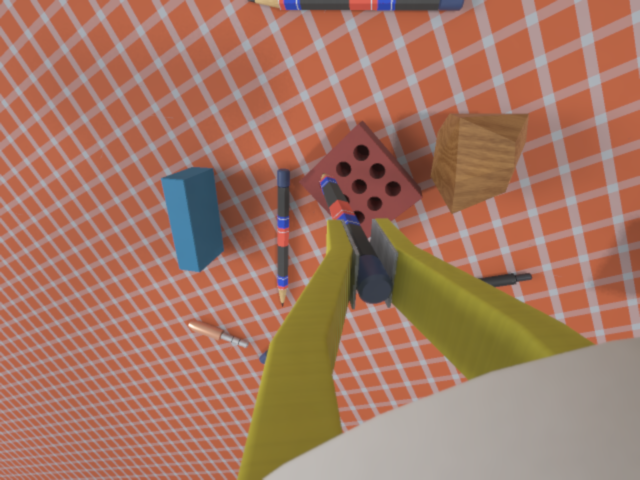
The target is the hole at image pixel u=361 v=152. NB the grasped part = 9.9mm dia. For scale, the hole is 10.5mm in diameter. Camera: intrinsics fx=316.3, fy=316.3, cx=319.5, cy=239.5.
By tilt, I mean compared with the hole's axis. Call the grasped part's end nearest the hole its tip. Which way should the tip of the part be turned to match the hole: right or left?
Right

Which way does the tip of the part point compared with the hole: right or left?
Left

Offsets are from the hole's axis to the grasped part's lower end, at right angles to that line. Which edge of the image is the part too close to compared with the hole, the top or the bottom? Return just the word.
bottom

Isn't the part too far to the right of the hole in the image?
No
